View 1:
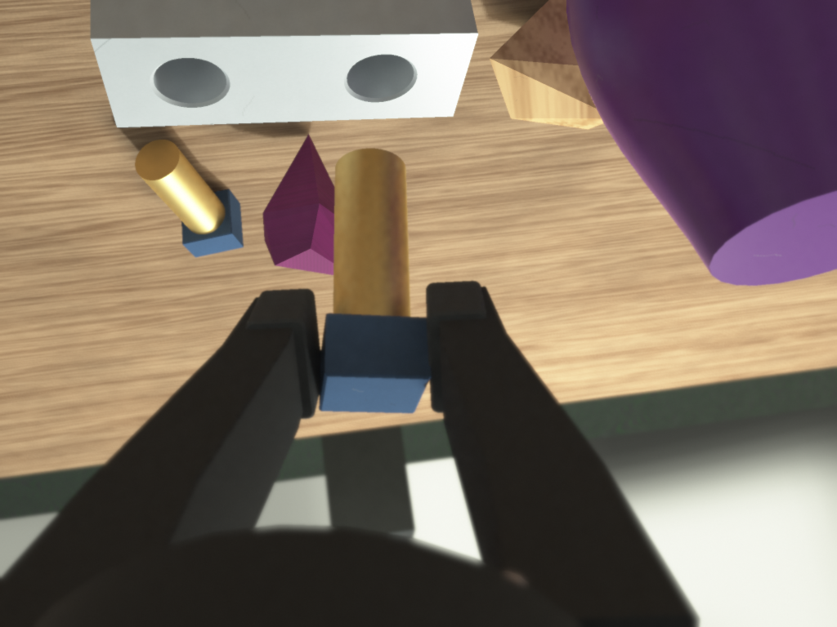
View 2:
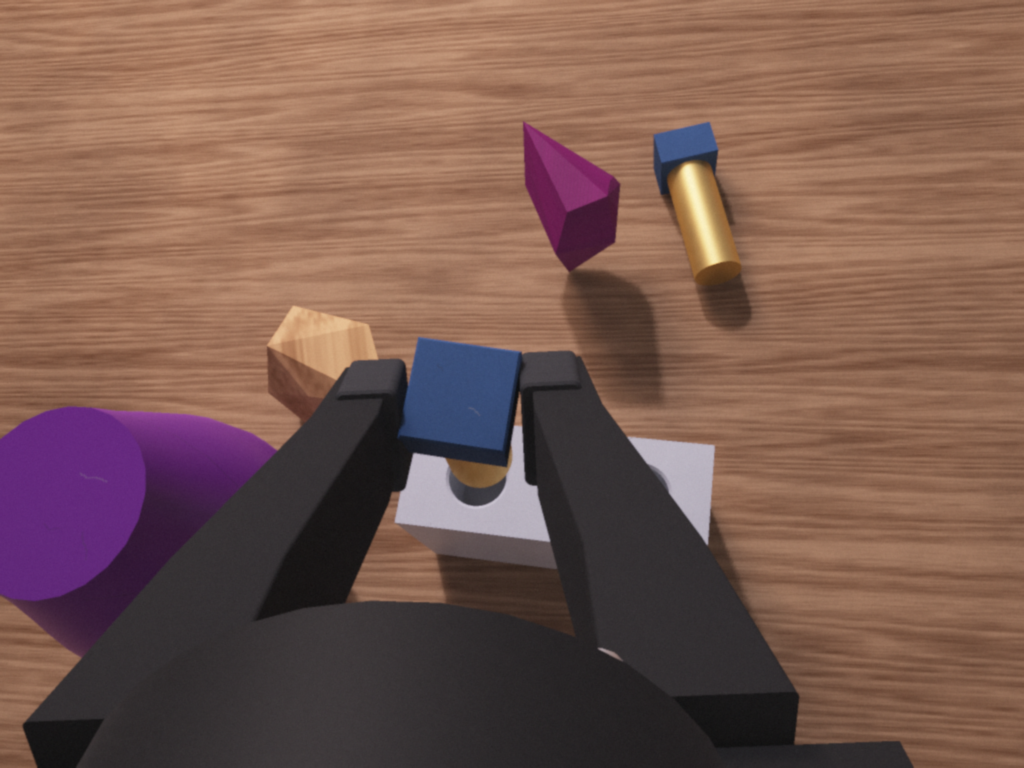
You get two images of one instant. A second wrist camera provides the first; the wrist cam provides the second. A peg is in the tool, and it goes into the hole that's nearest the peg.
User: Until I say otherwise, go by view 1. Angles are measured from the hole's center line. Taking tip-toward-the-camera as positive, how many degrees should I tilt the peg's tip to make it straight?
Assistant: 4 degrees
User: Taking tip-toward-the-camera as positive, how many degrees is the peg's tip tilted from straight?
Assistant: -4 degrees
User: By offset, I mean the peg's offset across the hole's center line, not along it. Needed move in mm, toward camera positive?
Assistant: -2 mm
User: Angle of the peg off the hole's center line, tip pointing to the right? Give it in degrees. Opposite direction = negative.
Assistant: 6
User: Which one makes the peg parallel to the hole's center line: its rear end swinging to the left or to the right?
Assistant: right
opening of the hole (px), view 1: (380, 79)
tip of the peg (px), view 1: (370, 170)
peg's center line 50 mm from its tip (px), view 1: (372, 381)
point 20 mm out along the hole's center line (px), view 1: (392, 151)
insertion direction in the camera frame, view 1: [-0.15, -0.92, 0.38]
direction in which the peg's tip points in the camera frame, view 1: [-0.03, -0.89, 0.45]
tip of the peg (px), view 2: (480, 455)
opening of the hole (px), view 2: (477, 476)
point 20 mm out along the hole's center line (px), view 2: (462, 456)
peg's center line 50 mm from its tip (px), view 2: (461, 398)
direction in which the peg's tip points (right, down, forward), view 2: [0.03, 0.29, 0.96]
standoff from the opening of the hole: 25 mm
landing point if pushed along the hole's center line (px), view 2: (497, 481)
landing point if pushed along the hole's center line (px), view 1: (356, 77)
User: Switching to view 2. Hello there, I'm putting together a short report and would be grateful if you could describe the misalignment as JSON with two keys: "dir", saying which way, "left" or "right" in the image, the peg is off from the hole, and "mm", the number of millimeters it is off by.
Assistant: {"dir": "right", "mm": 6}
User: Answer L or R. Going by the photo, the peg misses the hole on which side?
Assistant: R
